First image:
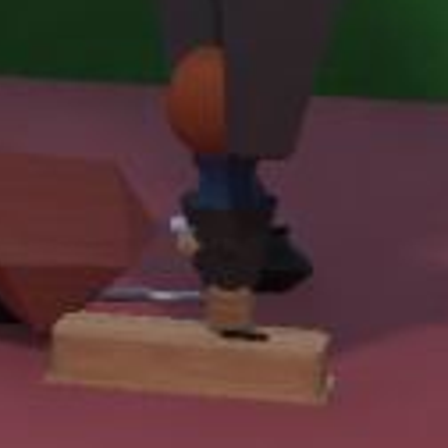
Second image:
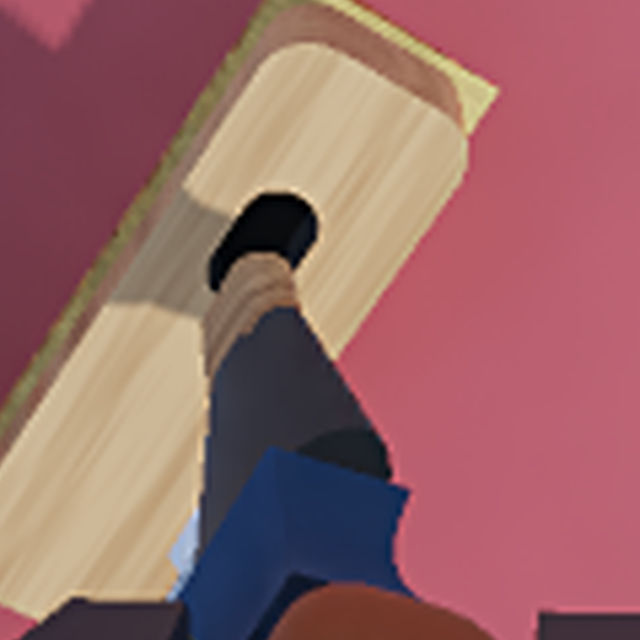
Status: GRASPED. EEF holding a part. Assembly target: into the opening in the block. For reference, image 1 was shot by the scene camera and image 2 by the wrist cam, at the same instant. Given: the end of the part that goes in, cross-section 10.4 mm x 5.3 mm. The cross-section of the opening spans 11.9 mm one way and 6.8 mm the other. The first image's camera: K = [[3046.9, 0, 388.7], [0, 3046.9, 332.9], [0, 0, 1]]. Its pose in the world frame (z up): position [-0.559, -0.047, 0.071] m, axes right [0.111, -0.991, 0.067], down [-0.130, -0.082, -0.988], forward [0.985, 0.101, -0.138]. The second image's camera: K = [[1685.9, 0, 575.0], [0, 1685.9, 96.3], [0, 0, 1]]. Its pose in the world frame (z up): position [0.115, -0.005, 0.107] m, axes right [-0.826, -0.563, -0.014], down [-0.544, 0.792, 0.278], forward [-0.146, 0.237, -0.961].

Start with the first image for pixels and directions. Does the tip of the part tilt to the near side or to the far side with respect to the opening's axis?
Far side
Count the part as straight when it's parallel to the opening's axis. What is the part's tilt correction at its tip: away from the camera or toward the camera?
The tip needs 11° toward the camera.
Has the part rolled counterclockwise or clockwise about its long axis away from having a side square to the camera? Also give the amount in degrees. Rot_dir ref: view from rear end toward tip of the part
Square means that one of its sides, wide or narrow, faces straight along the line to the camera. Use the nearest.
Can't tell exactly from this view: somewhere between 16 deg clockwise and 20 deg counterclockwise. A closer look or another angle would help.
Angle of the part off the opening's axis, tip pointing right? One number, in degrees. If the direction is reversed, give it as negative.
+2
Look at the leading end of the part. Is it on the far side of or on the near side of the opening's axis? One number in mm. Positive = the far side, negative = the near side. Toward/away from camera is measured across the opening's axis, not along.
0
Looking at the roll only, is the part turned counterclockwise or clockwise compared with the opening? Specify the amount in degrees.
Counterclockwise, 3 deg
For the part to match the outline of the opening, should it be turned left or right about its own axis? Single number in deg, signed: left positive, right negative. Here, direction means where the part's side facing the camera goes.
+3
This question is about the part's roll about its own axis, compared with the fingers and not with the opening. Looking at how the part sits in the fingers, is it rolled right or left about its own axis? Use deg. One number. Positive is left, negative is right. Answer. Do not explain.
+30
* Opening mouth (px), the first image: (244, 335)
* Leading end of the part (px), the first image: (230, 321)
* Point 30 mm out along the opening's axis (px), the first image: (249, 205)
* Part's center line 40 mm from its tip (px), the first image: (228, 158)
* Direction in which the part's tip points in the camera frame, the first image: [-0.01, 0.89, 0.46]
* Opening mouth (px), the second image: (262, 250)
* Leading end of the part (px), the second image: (246, 300)
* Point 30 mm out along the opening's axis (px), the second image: (233, 444)
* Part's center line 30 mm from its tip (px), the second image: (288, 546)
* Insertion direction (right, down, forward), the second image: [-0.11, -0.35, 0.93]
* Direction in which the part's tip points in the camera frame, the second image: [-0.26, -0.46, 0.85]
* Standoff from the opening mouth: 3 mm
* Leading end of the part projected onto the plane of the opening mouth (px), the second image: (249, 283)
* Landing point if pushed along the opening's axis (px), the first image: (229, 335)
